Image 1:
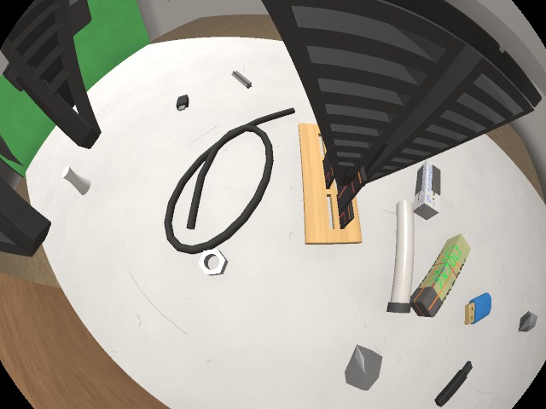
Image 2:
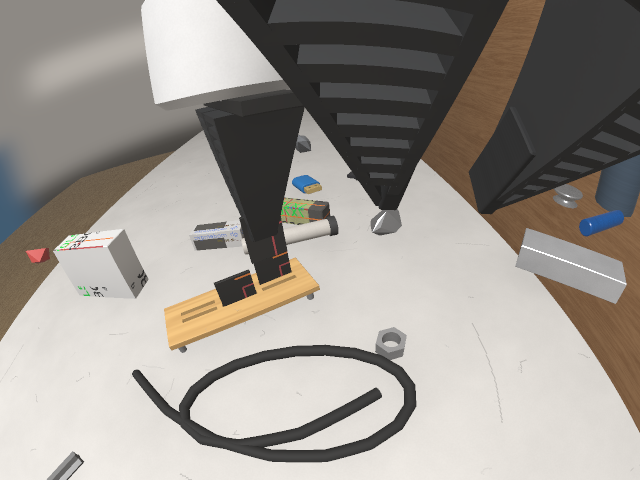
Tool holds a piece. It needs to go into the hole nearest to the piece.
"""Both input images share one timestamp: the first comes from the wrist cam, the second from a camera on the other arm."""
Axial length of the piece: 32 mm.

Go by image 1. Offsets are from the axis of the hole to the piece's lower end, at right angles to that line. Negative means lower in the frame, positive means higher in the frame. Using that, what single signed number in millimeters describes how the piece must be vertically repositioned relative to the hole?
-2.3 mm
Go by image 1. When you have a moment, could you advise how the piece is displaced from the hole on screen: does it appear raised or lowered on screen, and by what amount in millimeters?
Raised, 2.3 mm
